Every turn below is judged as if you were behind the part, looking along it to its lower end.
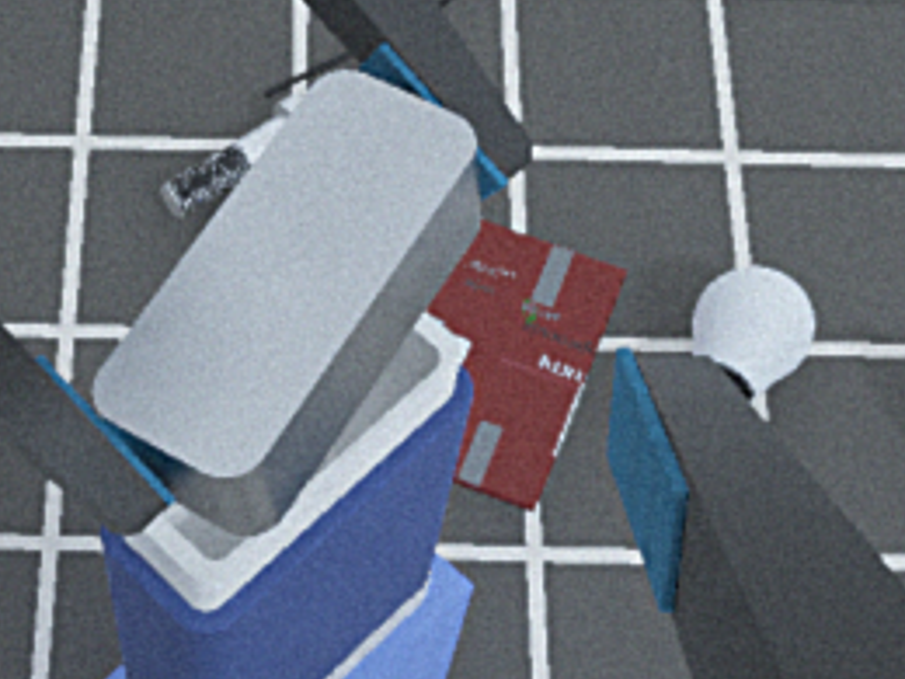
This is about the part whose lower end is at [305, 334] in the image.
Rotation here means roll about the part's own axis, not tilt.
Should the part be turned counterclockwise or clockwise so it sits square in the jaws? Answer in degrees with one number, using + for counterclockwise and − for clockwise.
-11.8
